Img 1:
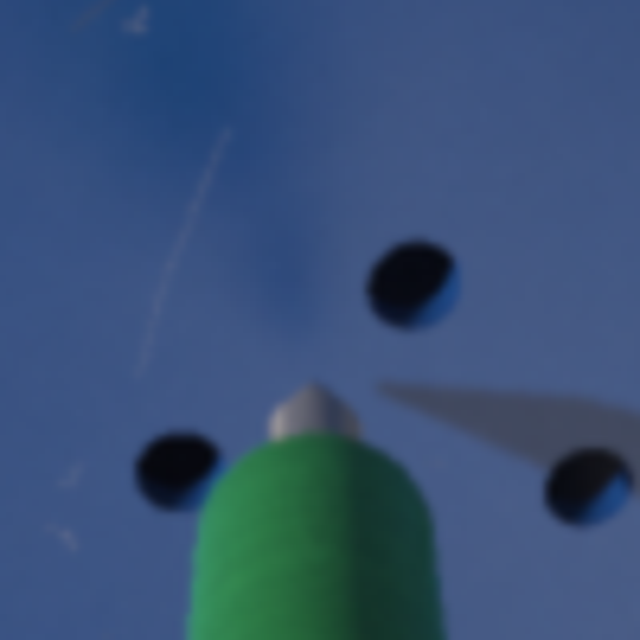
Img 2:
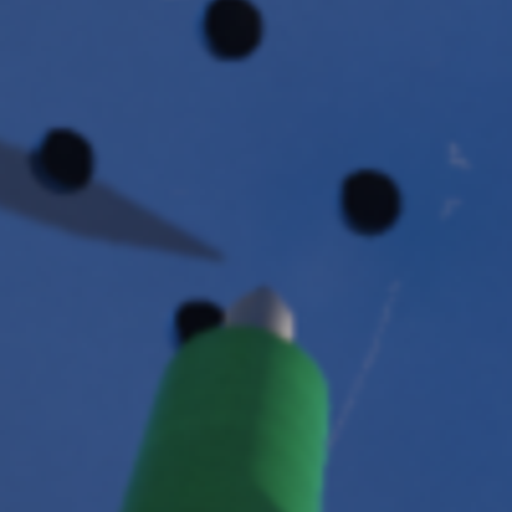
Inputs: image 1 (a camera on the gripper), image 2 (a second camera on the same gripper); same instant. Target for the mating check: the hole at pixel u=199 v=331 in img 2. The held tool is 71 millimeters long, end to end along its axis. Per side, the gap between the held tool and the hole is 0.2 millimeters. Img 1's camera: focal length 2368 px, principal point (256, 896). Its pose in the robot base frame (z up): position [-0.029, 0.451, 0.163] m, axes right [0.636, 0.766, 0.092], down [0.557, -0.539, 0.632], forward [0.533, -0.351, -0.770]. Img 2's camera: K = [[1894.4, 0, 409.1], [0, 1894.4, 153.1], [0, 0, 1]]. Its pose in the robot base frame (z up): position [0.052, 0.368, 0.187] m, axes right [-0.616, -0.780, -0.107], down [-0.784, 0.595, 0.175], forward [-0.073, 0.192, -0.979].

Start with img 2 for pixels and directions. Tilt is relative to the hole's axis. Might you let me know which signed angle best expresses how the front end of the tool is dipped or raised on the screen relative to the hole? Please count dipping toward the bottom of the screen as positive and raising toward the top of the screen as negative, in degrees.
-7°

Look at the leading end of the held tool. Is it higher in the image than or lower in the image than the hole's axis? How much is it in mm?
5 mm higher

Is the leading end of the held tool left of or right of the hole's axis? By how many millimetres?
7 mm right

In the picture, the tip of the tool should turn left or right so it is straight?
right

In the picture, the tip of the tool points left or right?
left

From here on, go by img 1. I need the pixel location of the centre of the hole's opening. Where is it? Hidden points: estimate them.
(414, 286)

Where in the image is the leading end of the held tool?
(315, 386)

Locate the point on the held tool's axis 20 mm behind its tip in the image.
(316, 508)

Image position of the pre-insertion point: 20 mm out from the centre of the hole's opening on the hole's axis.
(462, 433)

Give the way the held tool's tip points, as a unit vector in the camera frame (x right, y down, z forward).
[0.02, -0.54, 0.84]

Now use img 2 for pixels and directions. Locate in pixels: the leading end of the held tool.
(266, 287)

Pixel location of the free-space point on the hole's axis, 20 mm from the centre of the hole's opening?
(147, 396)

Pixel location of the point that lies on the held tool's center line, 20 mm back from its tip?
(248, 378)

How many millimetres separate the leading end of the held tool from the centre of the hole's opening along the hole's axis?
3 mm

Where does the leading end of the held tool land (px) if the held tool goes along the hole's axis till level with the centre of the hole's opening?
(272, 279)

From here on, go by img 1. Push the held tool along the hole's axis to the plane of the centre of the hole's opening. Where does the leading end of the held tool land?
(309, 365)
